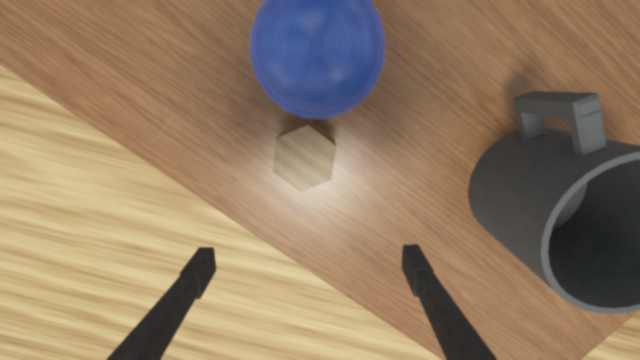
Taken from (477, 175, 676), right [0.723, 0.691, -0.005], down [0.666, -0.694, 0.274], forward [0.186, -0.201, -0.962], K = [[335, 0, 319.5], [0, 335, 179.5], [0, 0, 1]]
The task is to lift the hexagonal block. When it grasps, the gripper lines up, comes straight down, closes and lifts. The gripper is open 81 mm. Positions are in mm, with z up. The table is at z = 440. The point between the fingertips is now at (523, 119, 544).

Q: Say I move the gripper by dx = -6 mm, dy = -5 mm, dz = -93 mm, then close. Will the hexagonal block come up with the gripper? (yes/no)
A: no

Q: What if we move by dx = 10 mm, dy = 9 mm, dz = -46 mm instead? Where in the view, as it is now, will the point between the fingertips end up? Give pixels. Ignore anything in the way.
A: (334, 217)

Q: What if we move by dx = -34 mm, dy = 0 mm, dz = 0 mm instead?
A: (248, 206)
